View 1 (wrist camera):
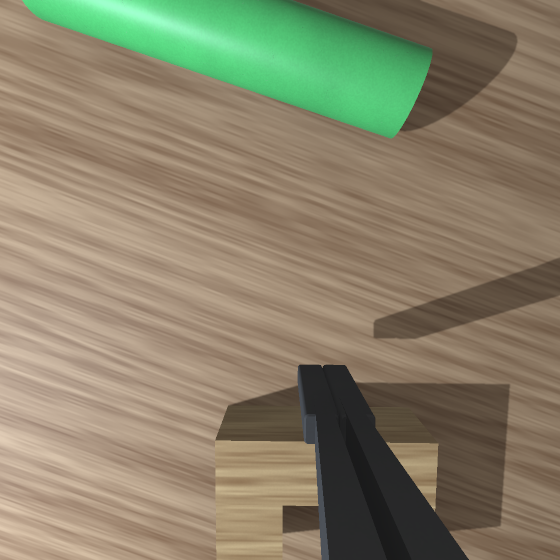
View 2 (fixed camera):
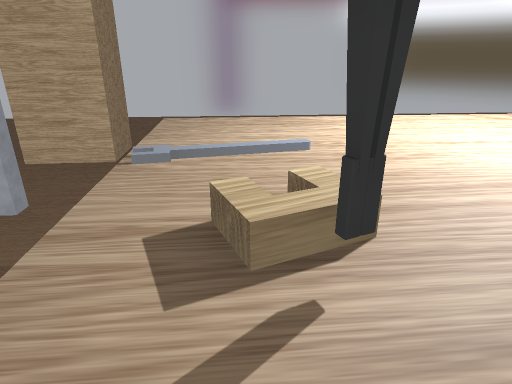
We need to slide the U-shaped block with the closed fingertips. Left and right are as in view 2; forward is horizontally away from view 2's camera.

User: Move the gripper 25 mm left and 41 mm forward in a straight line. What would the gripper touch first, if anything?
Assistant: The U-shaped block
